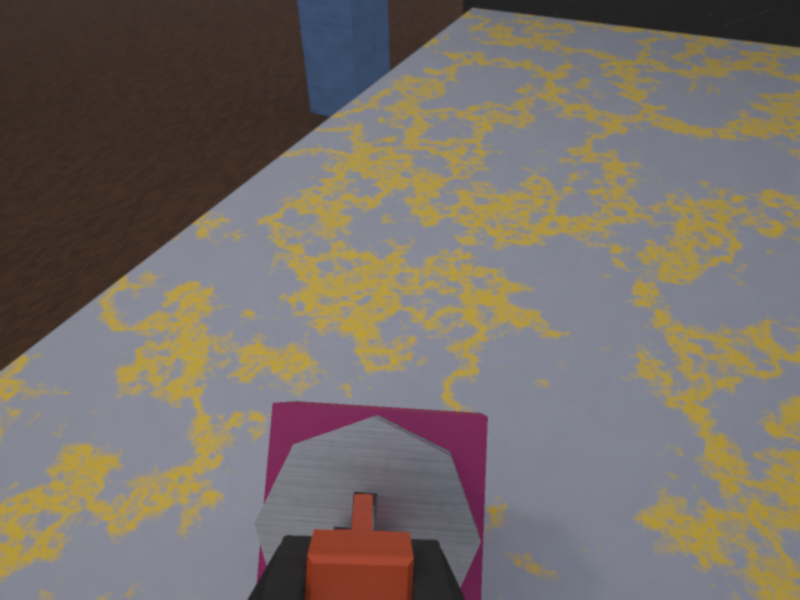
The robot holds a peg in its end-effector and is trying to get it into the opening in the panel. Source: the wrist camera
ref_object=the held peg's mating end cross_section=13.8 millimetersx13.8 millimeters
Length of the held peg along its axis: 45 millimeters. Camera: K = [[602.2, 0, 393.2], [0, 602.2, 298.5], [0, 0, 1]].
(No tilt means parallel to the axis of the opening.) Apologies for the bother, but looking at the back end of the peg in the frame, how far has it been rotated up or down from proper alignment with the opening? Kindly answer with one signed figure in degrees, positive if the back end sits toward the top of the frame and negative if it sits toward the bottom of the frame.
-9°
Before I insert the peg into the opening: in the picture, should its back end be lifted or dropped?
Lifted
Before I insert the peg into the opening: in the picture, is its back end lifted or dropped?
Dropped
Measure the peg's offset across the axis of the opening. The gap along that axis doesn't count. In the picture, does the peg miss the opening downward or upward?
It misses upward in the picture.
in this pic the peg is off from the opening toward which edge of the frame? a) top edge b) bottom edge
a
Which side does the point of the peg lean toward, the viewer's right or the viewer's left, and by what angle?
The viewer's left, 7°
